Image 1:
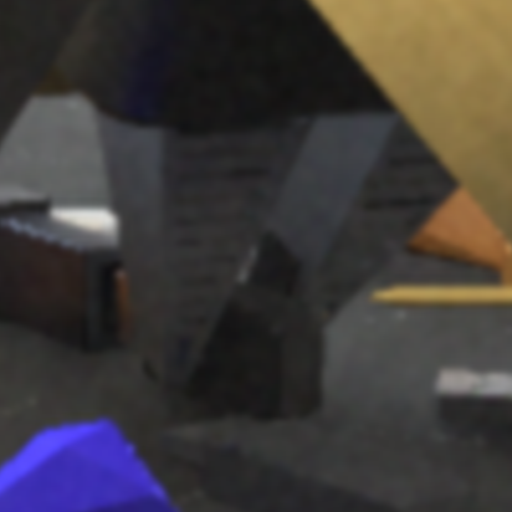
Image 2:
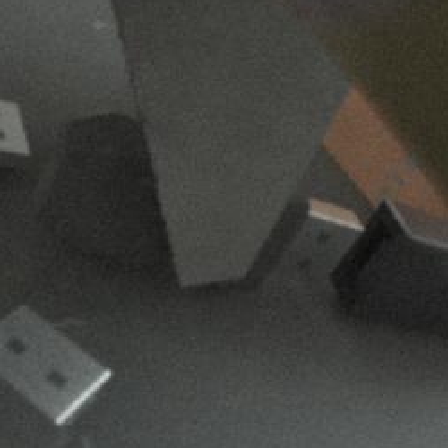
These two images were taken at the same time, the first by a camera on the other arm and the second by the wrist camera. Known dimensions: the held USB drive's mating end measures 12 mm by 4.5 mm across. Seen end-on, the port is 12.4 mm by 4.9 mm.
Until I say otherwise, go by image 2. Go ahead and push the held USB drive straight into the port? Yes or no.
Yes. It's lined up and straight, so push it straight in.
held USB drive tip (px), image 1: [131, 306]
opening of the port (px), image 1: [112, 299]
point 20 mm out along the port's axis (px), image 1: [178, 324]
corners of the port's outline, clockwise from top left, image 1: [100, 263], [126, 261], [125, 334], [99, 337]
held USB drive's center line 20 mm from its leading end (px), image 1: [199, 332]
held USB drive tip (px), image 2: [338, 249]
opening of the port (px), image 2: [366, 256]
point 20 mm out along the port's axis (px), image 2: [263, 228]
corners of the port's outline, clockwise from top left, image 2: [381, 218], [394, 238], [351, 294], [340, 274]
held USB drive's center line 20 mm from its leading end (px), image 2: [228, 218]
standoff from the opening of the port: 5.9 mm
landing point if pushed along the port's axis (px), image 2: [366, 256]
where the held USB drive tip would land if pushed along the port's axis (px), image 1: [112, 299]
